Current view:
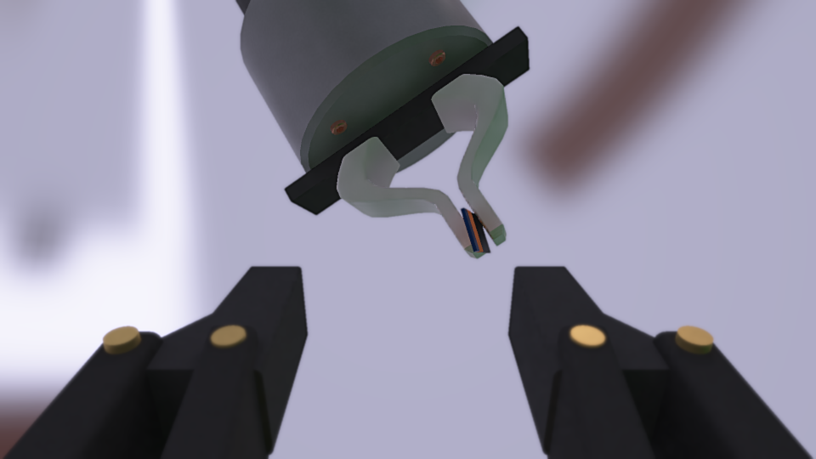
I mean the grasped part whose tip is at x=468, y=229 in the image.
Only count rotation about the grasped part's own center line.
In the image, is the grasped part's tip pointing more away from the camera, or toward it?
toward
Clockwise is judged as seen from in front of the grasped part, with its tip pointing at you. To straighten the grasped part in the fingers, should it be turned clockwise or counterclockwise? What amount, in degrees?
16 degrees counterclockwise
